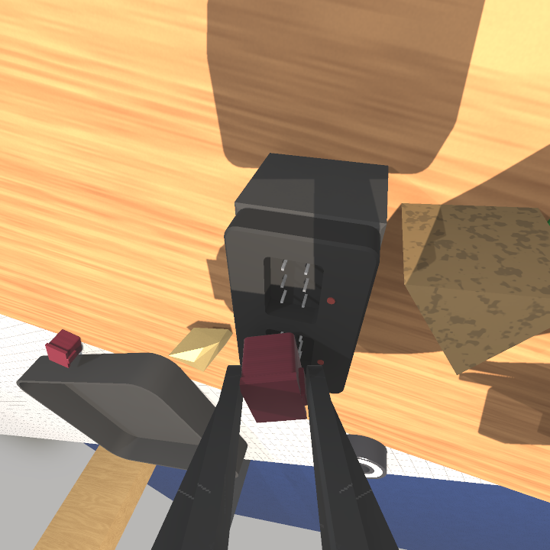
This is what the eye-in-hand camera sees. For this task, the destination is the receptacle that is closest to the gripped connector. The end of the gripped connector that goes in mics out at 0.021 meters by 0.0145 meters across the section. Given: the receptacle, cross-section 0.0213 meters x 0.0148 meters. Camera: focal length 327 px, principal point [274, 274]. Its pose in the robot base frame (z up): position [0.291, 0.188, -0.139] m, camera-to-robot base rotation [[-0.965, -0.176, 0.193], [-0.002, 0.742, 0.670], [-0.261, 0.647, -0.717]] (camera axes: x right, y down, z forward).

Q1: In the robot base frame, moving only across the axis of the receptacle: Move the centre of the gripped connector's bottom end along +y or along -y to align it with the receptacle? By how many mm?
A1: +y, 2.7 mm

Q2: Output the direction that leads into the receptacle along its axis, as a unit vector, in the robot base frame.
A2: [0.00, 0.00, -1.00]

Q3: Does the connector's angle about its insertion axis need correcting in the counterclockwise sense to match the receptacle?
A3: No.
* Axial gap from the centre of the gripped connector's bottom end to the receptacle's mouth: 3.1 mm
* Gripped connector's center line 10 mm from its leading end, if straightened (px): [265, 384]
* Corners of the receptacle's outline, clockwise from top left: [265, 328], [314, 338], [309, 377], [266, 367]

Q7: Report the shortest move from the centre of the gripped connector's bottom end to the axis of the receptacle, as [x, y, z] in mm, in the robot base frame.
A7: [-3.7, 2.7, 0.0]

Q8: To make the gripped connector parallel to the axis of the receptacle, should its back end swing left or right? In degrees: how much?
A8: Left, 15°
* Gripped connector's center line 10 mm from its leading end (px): [274, 385]
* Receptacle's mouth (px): [288, 354]
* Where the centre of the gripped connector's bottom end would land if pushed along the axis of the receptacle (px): [277, 346]

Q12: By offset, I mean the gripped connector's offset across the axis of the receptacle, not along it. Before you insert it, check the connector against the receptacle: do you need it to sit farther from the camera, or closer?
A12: Farther

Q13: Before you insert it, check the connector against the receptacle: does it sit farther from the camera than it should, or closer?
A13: Closer

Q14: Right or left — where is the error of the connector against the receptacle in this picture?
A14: Left

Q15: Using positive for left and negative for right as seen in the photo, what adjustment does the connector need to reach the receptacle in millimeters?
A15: -4.1 mm
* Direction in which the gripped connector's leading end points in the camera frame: [0.00, -0.68, 0.73]
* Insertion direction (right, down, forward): [0.26, -0.65, 0.72]

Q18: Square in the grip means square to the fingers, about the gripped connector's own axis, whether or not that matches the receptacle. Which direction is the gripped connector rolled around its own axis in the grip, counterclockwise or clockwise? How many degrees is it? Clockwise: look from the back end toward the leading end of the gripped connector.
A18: Counterclockwise, 10°

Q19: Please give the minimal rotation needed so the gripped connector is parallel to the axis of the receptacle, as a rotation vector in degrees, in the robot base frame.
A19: [1, 15, 0]

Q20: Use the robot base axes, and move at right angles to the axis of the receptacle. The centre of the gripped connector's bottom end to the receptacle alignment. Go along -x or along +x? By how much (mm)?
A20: -x, 3.7 mm
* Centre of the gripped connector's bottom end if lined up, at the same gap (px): [286, 362]
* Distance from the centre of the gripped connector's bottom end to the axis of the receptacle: 4.6 mm
